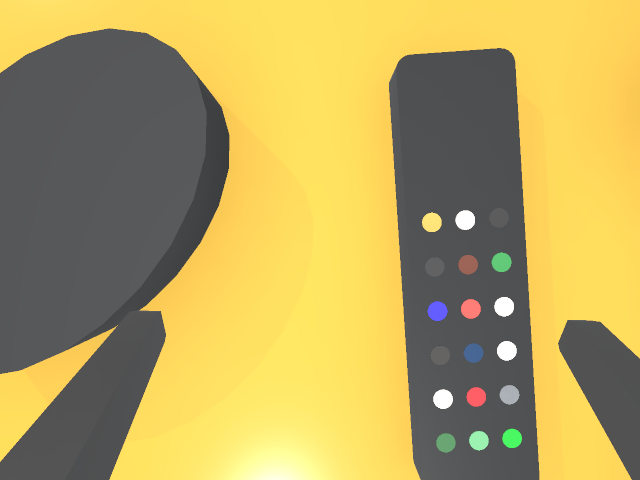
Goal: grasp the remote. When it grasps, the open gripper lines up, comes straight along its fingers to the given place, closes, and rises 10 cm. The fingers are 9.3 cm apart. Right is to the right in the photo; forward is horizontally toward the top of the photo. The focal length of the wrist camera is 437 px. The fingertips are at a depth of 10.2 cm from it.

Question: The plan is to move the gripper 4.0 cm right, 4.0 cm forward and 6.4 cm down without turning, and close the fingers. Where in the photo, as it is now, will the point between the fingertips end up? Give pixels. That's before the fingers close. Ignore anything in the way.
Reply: [454, 184]

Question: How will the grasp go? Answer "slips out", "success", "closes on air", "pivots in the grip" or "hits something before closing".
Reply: success

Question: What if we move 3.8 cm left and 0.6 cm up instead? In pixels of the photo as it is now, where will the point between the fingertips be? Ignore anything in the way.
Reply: [191, 333]
